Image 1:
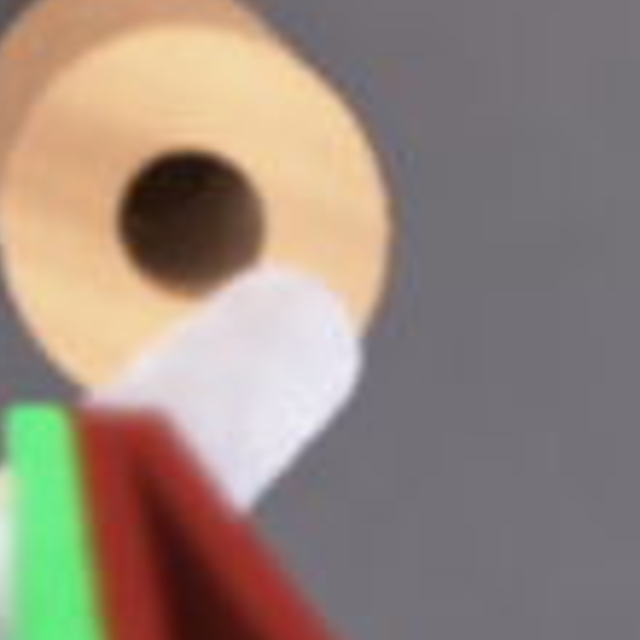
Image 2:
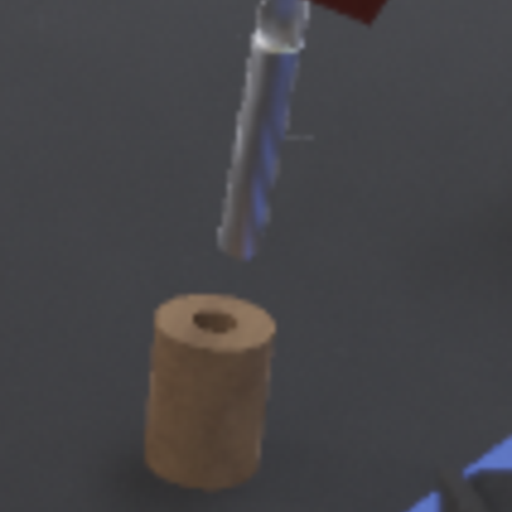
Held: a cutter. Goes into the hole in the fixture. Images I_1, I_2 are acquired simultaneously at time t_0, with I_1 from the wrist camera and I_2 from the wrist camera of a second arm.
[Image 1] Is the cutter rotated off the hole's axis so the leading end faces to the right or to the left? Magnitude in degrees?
Right, 19.9°
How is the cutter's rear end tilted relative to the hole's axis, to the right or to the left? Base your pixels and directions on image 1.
Left
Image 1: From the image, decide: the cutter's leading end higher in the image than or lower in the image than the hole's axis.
Lower
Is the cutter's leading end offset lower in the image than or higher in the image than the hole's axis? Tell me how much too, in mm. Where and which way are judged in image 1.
Lower, 3 mm
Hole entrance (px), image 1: (191, 224)
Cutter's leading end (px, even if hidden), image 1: (284, 342)
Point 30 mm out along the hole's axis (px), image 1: (277, 369)
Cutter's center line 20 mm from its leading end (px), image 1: (173, 446)
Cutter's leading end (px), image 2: (239, 246)
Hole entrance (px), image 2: (215, 321)
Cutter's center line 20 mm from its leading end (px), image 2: (259, 144)
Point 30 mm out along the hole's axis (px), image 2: (235, 134)
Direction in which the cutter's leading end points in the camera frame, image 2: [-0.08, 0.75, 0.66]
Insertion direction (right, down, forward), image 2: [-0.07, 0.93, 0.37]
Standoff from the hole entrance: 11 mm
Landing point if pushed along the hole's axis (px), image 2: (232, 314)
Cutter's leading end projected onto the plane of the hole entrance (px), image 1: (251, 289)
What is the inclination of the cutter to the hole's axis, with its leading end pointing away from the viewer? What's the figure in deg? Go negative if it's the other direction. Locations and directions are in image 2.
19.7
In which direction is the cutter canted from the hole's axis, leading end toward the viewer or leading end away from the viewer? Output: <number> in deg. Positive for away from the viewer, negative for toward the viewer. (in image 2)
19.7
